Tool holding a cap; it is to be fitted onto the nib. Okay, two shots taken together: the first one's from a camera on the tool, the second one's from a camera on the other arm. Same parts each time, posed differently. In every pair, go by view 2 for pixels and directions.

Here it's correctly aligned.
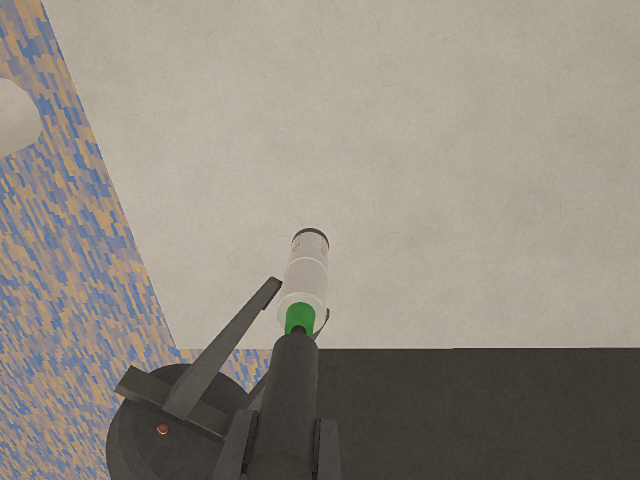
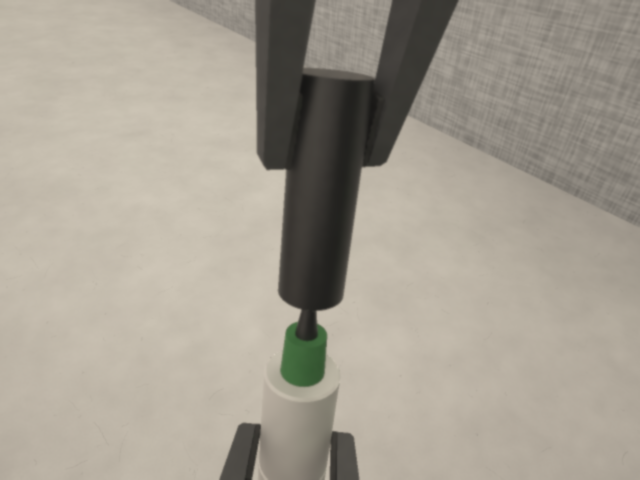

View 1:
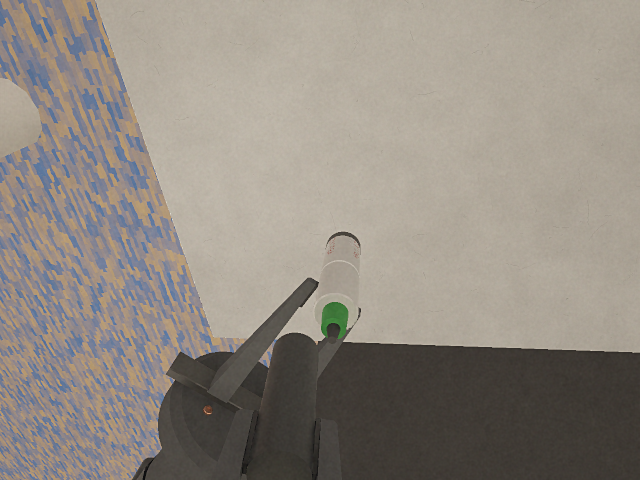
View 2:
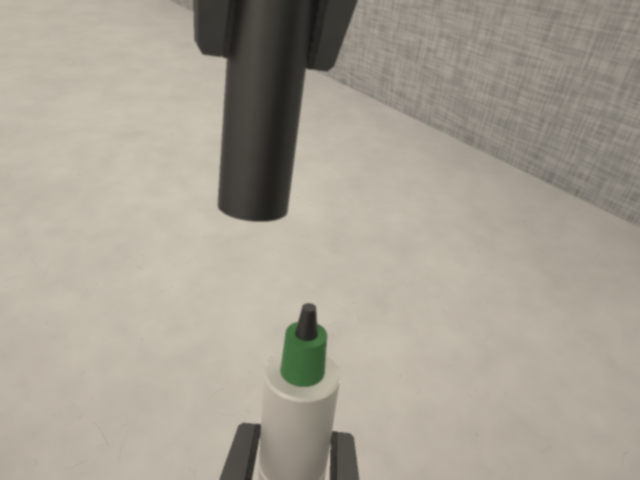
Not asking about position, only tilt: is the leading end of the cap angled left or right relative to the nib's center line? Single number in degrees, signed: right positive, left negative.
-3
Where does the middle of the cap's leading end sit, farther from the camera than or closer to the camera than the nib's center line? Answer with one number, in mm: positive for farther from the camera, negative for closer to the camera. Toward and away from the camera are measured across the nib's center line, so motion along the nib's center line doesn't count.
+4

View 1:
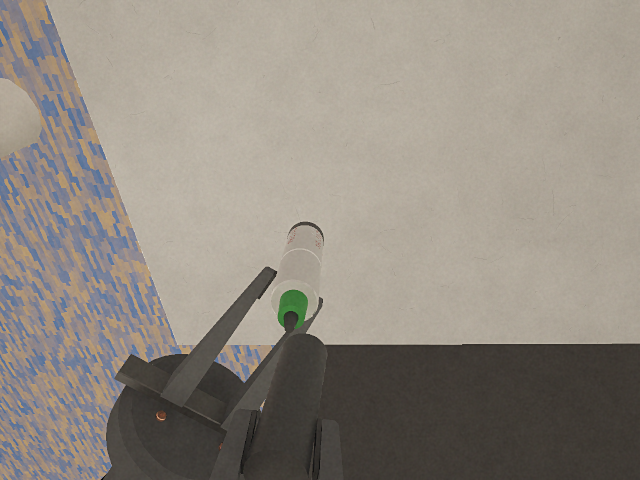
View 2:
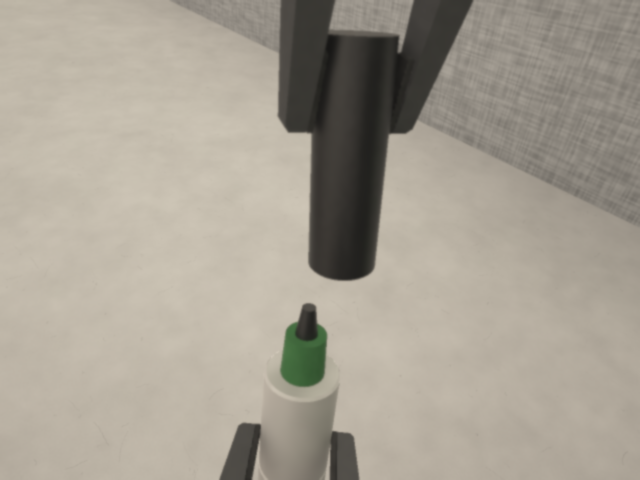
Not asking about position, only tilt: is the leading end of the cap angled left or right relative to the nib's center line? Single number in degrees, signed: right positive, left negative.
+3
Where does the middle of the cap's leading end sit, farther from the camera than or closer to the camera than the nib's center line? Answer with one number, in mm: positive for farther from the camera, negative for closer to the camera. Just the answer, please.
+2

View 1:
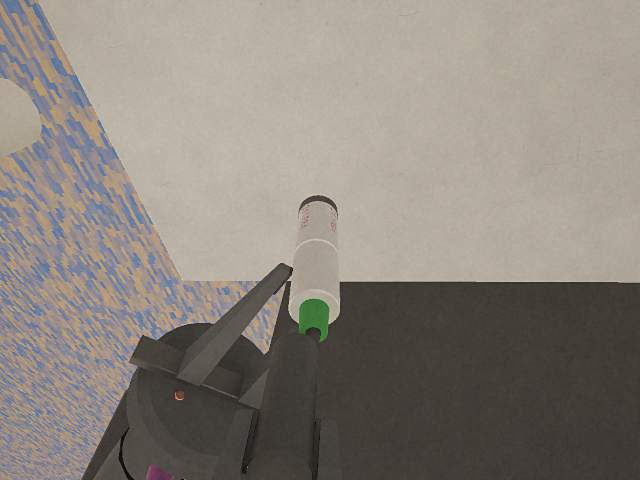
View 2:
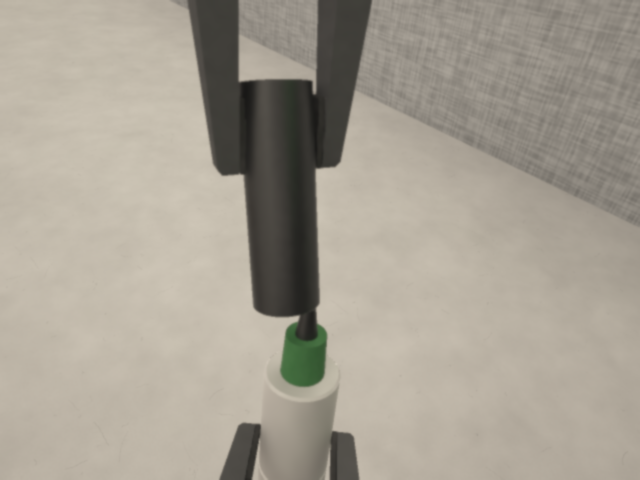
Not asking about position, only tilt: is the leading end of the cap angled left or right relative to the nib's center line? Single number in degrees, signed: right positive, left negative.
+7
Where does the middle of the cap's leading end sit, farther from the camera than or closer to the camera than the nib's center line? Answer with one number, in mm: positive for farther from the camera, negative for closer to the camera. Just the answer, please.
-2

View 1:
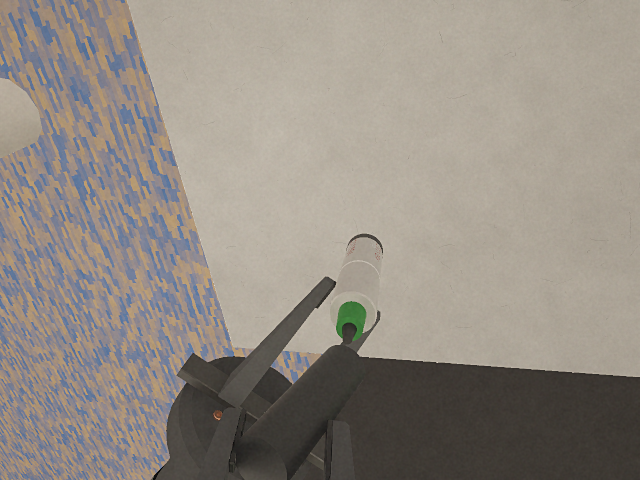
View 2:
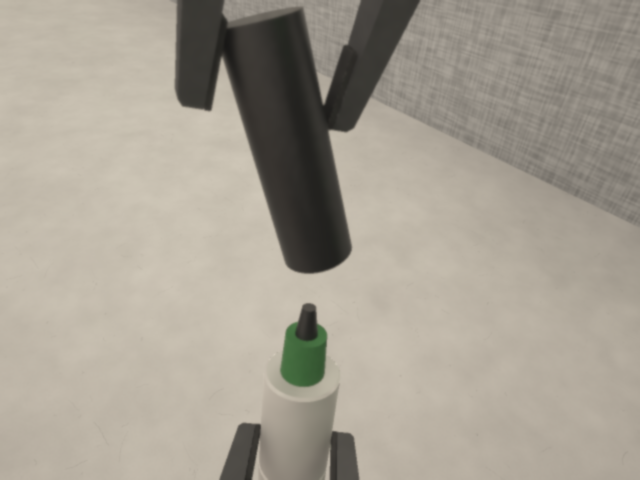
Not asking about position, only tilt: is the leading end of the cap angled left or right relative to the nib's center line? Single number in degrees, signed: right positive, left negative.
+17
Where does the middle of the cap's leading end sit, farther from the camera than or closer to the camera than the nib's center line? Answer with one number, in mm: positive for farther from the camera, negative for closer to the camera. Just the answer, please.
0

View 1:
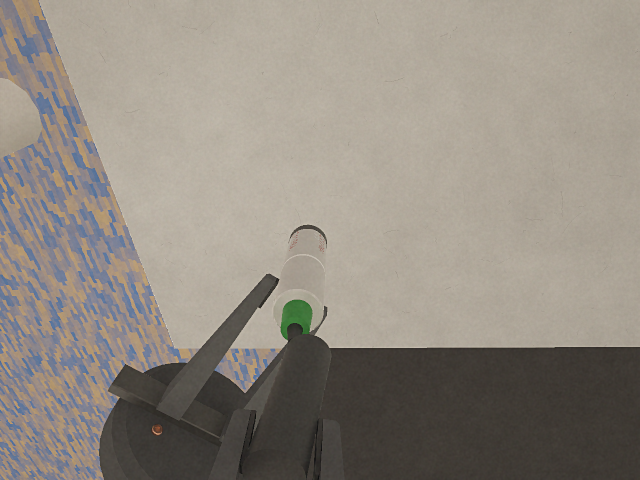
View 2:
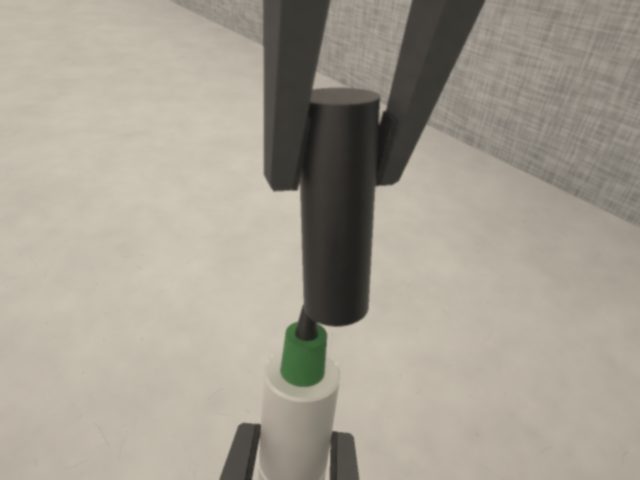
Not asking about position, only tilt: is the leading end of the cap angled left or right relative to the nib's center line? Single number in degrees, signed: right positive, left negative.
+6
